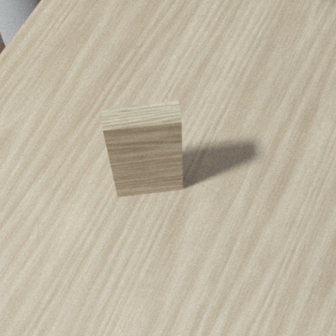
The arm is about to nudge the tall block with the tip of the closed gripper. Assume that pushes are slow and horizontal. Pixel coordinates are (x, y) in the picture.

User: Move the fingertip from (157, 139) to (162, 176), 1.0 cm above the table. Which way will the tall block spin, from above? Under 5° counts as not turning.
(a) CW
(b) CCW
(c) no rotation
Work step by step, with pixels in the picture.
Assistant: In the picture, it goes mostly down.
The center of mass is at (145, 152). Projected to the push's height, it's at (148, 176).
The push's line passes right of the center of mass.
Pushing down, right of the center of mass, turns it clockwise.
Answer: a
